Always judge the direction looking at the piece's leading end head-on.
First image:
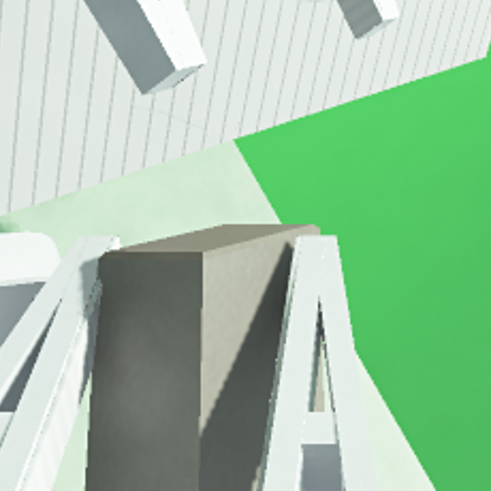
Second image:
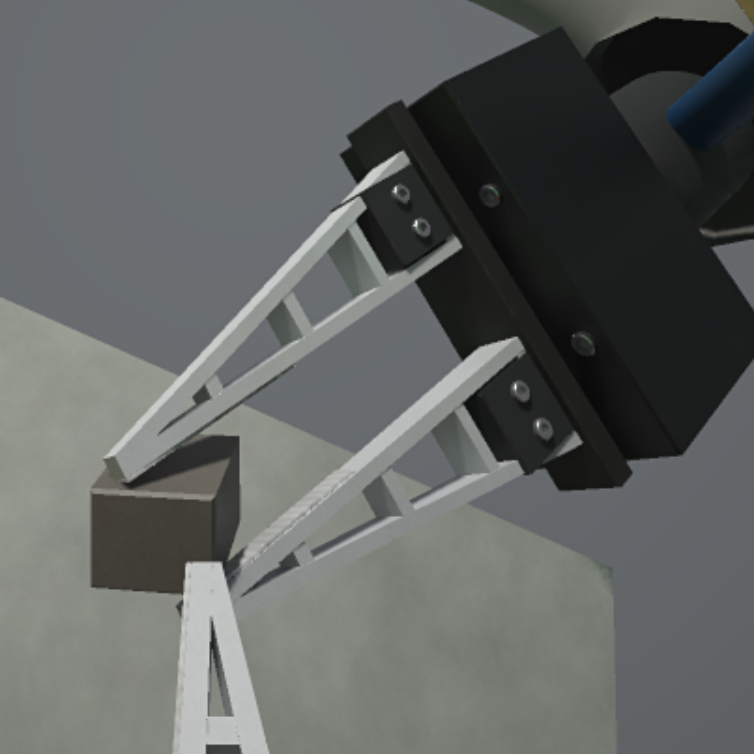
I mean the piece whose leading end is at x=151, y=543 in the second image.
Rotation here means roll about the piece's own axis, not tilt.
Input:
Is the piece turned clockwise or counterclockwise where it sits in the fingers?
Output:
Clockwise

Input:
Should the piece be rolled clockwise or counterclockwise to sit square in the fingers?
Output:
Counterclockwise
